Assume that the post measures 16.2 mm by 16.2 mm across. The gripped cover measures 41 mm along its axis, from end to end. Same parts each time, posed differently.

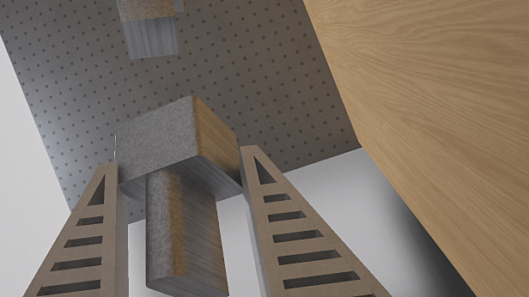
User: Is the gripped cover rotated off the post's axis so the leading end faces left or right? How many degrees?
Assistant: Right, 1 degree
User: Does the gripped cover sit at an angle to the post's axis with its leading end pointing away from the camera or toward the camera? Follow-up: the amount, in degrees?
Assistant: Toward, 2 degrees
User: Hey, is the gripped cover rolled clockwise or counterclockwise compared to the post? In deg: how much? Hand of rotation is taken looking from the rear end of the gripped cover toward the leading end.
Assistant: Counterclockwise, 27 degrees
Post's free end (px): (151, 38)
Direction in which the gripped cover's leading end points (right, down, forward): [-0.09, -0.75, 0.65]

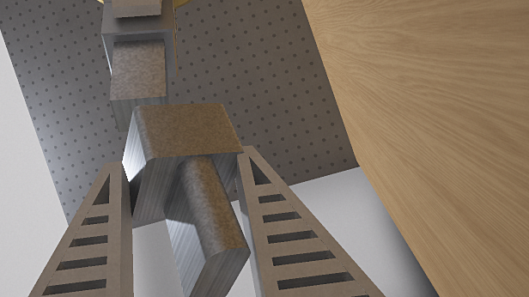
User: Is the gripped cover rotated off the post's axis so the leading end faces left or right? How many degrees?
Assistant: Left, 12 degrees
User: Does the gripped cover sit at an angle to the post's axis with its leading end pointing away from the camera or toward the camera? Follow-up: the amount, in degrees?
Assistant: Away, 7 degrees
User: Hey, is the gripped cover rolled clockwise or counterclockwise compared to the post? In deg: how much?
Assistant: Clockwise, 17 degrees
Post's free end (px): (141, 115)
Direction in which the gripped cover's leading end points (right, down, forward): [-0.27, -0.64, 0.72]

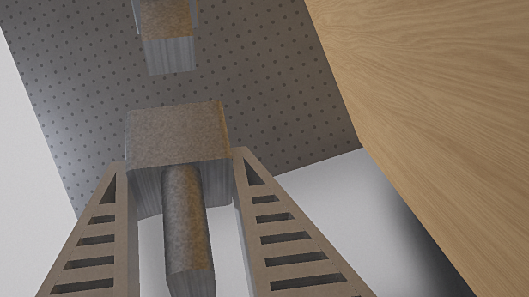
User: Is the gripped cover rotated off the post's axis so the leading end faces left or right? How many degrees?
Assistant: 0 degrees
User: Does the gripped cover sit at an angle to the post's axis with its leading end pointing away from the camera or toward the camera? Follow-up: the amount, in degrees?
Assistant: 0 degrees
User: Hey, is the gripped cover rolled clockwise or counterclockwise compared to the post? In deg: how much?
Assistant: 0 degrees
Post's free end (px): (170, 56)
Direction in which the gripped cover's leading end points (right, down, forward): [-0.10, -0.73, 0.67]

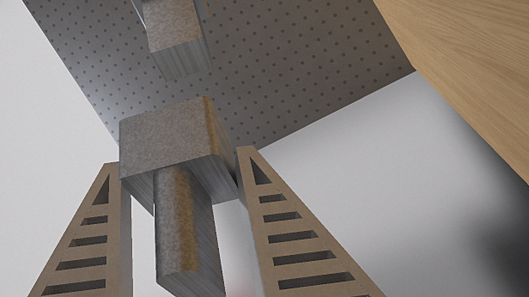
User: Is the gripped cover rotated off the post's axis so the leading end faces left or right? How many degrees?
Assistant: Right, 4 degrees
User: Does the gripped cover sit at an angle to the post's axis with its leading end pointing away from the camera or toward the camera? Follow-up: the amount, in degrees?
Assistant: Away, 5 degrees
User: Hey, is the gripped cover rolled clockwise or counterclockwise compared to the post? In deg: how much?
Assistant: Counterclockwise, 3 degrees
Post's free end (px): (183, 60)
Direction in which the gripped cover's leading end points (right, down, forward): [-0.10, -0.73, 0.67]

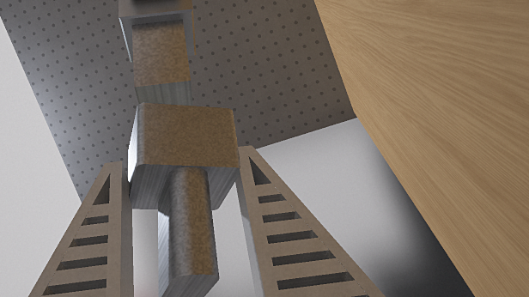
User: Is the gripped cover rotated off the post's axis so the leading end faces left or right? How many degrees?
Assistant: Right, 2 degrees
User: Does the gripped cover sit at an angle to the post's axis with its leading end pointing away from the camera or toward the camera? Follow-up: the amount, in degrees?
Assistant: Away, 3 degrees
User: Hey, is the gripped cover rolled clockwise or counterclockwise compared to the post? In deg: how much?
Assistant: Clockwise, 15 degrees
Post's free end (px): (165, 99)
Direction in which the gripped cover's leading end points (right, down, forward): [-0.07, -0.76, 0.64]

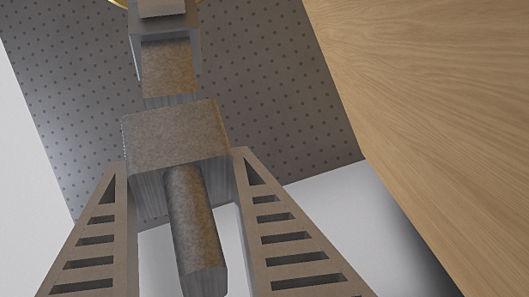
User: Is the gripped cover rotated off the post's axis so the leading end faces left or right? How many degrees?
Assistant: Left, 6 degrees
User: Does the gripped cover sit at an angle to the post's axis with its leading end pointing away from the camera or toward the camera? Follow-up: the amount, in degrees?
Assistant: Toward, 1 degree
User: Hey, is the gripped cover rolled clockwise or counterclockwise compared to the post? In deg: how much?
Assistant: 0 degrees
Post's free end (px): (172, 111)
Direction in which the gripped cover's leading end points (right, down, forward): [-0.20, -0.73, 0.66]
